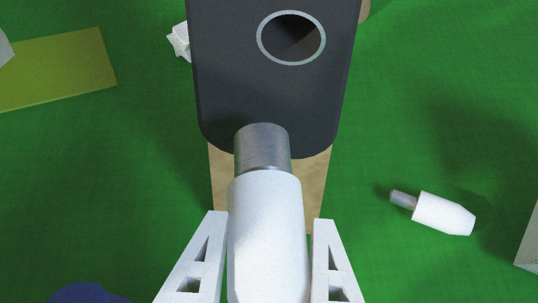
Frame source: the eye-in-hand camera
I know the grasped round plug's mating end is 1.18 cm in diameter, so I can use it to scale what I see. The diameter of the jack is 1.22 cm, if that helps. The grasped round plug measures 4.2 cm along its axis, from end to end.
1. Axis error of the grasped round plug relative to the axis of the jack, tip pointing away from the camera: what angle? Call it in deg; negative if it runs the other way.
-5
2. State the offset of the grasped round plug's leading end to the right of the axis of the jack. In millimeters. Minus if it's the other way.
-4.4
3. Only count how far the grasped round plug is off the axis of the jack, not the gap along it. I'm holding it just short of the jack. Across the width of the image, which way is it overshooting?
To the left.
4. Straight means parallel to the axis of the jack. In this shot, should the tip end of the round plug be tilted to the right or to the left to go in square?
It should be tilted to the right.
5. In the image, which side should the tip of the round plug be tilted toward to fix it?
Right
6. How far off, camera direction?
19.1 mm too far from the camera.
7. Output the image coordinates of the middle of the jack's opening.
(291, 38)
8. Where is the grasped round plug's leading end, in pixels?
(261, 132)
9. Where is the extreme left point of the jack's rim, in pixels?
(260, 35)
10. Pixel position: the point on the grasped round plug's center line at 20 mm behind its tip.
(265, 216)
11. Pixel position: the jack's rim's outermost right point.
(320, 42)
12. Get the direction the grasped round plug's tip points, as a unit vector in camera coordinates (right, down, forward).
[-0.12, -0.80, 0.59]
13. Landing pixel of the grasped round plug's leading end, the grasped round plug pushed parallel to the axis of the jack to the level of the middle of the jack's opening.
(264, 102)
